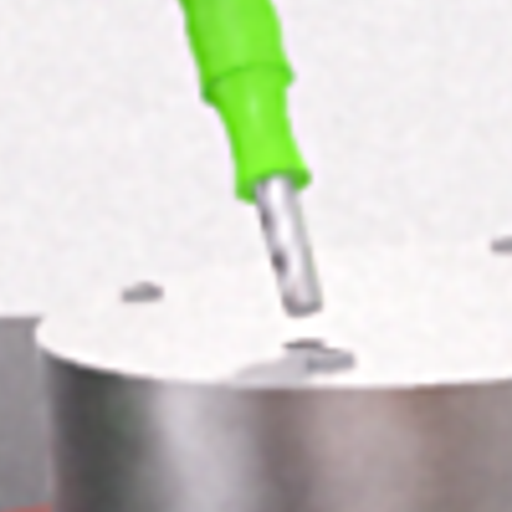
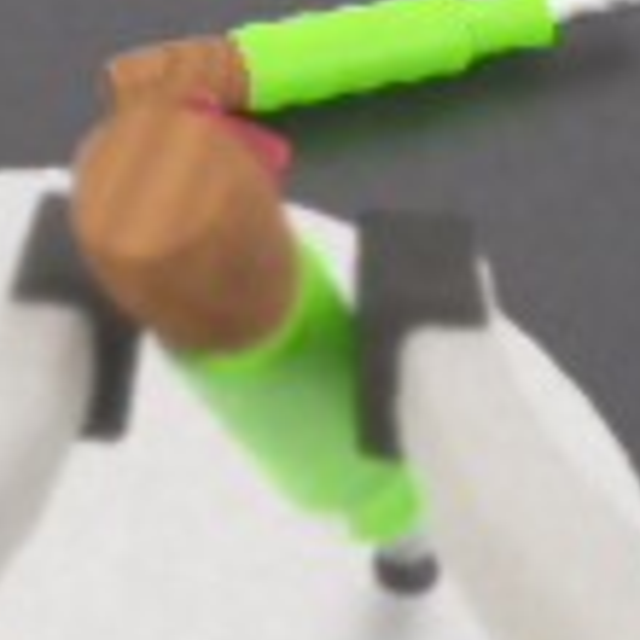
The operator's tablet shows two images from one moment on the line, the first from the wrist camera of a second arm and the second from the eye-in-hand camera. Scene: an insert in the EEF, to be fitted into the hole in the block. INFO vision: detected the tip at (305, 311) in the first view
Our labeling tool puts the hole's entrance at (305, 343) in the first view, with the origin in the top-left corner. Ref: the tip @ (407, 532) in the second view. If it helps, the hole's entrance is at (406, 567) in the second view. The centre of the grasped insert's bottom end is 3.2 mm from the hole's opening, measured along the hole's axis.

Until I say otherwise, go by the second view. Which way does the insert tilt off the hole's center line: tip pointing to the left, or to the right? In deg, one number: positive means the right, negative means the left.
12
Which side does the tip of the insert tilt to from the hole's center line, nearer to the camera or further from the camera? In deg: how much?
29 degrees further
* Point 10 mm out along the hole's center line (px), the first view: (298, 241)
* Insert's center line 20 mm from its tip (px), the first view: (258, 127)
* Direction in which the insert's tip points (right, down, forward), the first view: [0.25, 0.94, -0.24]
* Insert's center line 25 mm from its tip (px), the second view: (329, 426)
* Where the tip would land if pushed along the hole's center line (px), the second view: (404, 564)
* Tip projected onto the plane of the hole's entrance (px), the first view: (307, 343)
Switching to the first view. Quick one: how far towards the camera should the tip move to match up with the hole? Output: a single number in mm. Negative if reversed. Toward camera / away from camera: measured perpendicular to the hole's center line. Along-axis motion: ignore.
-0.1
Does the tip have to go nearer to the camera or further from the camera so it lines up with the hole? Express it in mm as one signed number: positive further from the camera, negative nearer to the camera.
0.1
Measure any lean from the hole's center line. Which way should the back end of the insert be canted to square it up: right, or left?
It should be canted right.
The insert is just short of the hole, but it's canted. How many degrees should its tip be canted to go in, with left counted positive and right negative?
+10°
